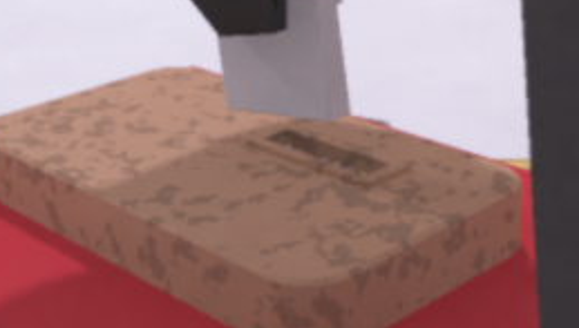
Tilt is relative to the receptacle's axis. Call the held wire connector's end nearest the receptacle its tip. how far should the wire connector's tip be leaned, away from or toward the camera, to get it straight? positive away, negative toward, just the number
+5°
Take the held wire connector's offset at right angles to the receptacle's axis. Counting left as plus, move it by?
-6 mm
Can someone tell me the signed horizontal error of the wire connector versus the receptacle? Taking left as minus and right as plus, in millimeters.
-6 mm
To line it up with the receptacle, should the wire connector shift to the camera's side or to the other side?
the other side
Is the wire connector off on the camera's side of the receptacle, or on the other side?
the camera's side
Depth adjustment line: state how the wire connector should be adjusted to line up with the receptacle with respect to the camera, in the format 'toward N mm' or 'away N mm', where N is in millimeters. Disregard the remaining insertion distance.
away 5 mm
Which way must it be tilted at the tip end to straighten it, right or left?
left
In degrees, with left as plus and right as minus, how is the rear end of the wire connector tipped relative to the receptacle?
+6°
